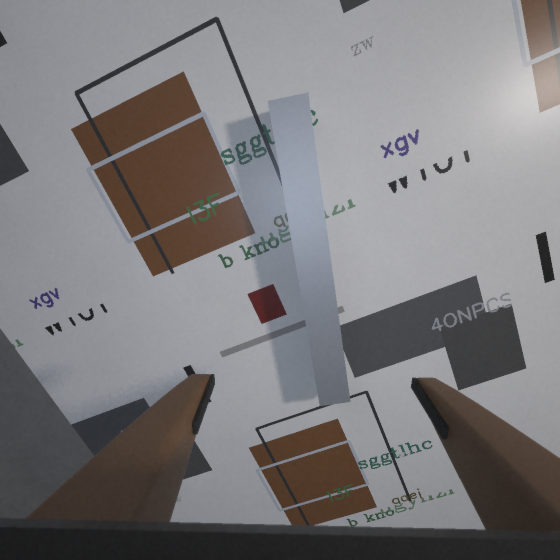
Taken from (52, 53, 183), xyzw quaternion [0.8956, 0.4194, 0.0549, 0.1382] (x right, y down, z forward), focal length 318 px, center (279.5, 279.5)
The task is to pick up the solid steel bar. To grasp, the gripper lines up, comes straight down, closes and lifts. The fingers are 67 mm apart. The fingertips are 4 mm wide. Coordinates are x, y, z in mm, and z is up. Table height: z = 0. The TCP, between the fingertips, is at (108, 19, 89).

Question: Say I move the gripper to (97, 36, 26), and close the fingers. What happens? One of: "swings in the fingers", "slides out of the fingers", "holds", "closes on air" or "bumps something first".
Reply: closes on air

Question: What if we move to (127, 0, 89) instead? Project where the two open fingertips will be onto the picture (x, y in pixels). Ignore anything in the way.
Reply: (214, 441) and (397, 445)

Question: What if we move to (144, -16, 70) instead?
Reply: (223, 450) and (373, 453)
